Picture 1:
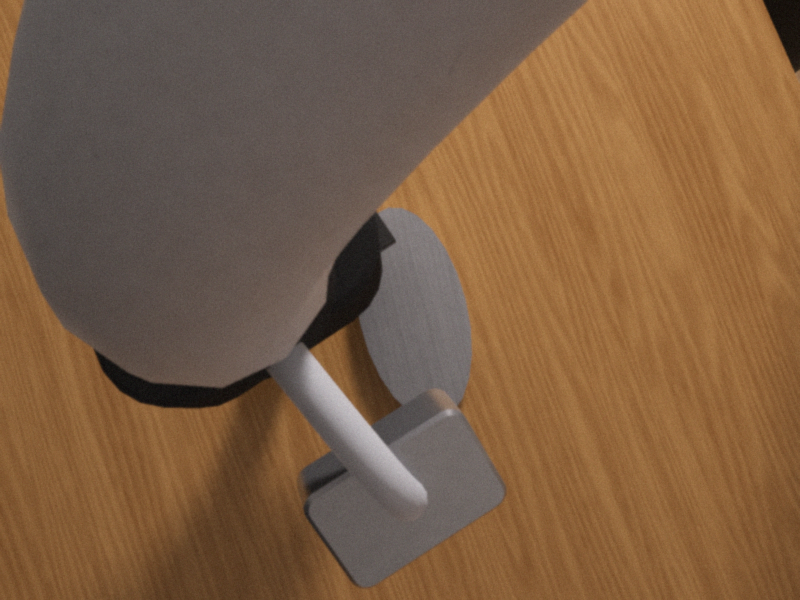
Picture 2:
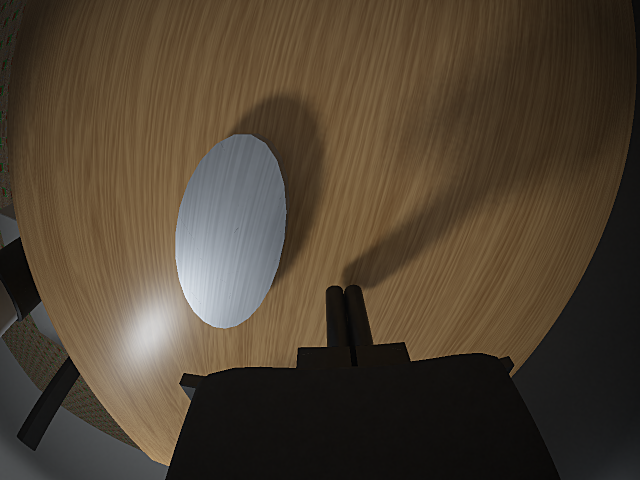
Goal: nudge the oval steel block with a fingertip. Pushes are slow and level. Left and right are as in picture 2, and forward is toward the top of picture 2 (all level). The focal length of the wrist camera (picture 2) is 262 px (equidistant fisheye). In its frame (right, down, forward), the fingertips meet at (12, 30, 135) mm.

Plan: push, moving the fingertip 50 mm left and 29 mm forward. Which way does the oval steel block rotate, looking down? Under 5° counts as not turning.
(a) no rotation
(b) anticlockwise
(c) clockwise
a
